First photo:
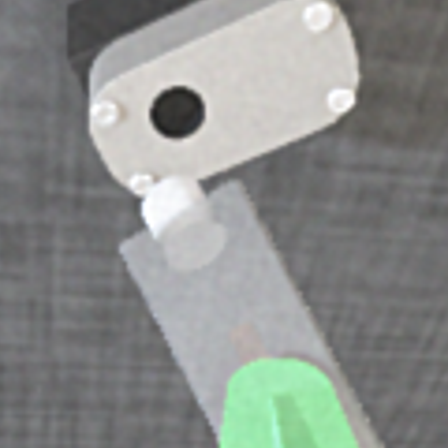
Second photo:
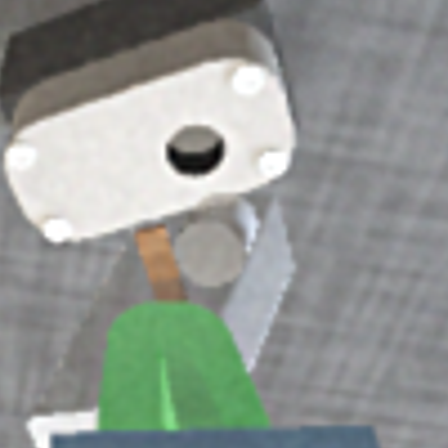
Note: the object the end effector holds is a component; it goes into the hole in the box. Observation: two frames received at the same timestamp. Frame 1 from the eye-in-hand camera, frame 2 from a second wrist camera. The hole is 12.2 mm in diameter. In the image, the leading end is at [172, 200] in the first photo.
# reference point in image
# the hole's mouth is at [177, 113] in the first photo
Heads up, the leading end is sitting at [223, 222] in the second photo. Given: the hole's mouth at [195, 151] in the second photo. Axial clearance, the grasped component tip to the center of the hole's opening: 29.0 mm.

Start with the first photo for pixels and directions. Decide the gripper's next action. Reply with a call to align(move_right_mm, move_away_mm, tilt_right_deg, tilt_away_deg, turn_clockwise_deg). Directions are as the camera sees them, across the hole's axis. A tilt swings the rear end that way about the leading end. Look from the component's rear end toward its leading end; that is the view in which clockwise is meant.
align(4.0, -2.2, -14, -11, 0)
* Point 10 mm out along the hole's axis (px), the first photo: [182, 137]
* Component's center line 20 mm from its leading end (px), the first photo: [209, 272]
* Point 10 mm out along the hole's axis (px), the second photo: [197, 178]
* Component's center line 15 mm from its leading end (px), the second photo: [205, 259]
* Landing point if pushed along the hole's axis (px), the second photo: [215, 140]
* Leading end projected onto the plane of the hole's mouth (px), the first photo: [161, 126]
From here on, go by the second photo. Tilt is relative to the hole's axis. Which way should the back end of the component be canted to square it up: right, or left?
It should be canted right.
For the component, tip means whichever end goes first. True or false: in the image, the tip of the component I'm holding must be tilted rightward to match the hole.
False
